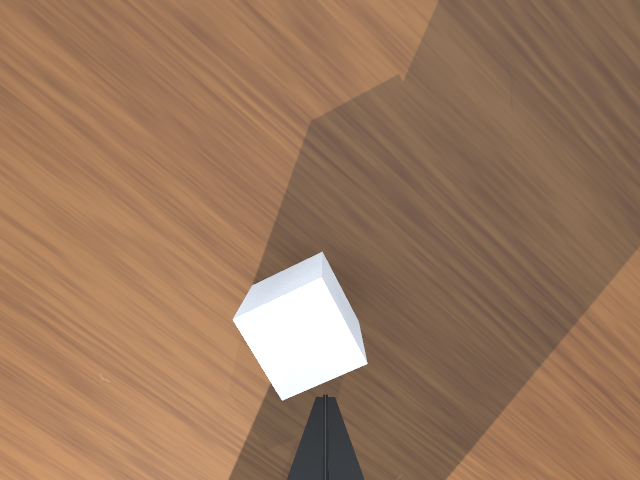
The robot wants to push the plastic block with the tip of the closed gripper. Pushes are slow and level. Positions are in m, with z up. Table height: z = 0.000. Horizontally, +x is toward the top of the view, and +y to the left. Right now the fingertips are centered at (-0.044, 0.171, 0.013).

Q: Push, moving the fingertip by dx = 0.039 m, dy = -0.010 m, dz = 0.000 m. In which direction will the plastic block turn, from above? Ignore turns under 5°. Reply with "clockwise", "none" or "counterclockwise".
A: counterclockwise

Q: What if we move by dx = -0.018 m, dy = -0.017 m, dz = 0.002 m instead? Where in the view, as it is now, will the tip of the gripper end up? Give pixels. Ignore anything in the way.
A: (371, 451)
